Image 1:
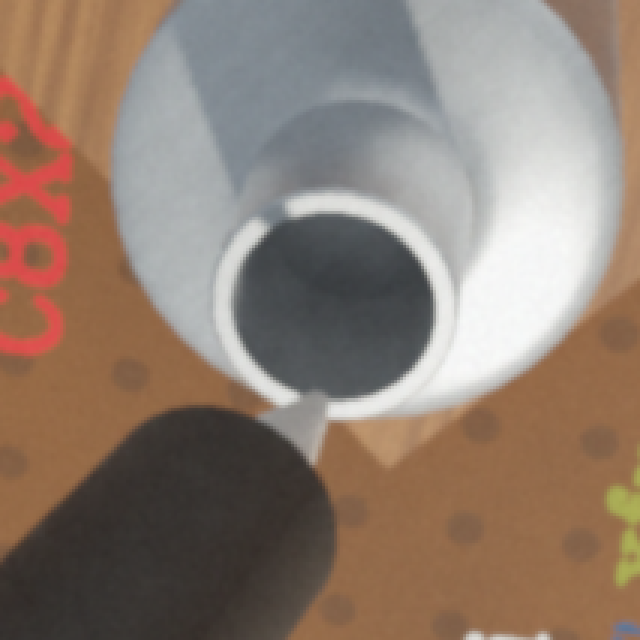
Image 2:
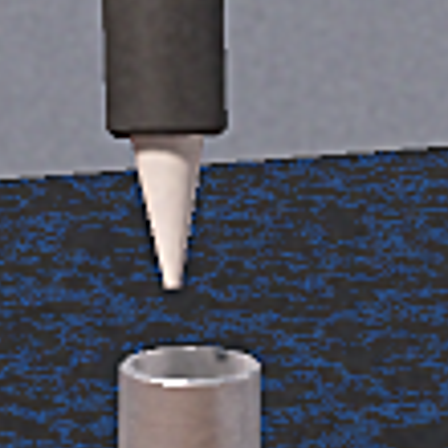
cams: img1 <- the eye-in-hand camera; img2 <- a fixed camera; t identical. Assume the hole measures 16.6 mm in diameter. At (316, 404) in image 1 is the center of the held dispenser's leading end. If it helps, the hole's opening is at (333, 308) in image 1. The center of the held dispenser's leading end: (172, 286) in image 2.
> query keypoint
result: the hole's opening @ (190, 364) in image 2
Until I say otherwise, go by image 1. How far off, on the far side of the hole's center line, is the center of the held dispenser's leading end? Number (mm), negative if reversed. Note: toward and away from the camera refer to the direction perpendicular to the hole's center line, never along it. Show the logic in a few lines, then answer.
Image 1: leading end at (316, 404), hole at (333, 308)
Image 2: leading end at (172, 286), hole at (190, 364)
Let g be the gap along the axis, d the offset away from image 1's camera, and s the offset to the right in image 1
s ≈ 0.5 mm
In image 1 it looks 7.3 mm out along the axis: 0.41 g + 0.91 d = 7.3
In image 2 it looks 10.8 mm out along the axis: 0.97 g - 0.07 d - 0.25 s = 10.8
Solving: g = 11.5 mm, d = 2.9 mm
Answer: 2.9
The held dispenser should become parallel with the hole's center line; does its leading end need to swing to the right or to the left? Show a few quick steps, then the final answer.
Leading end at (316, 404)
30 mm back along its center line: (174, 572)
If it were straight, that would be at (266, 611)
The difference has a component of 99.0 px to the left
At about 15.63 px/mm, that's 99.0 / 15.63 = 6.3 mm
Its tail end leans asin(6.3 / 30) = 12° that way, so its leading end points to the right
Answer: left
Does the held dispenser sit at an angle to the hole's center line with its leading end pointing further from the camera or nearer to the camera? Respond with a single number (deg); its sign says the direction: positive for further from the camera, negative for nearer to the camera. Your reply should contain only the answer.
1
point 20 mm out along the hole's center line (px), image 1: (305, 421)
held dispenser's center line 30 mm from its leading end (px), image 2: (165, 69)
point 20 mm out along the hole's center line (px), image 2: (190, 225)
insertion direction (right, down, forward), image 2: [-0.02, 0.94, 0.34]
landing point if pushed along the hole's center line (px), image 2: (173, 366)
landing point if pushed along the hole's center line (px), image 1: (332, 340)
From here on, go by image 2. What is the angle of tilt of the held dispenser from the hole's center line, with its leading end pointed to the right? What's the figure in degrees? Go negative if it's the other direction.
2
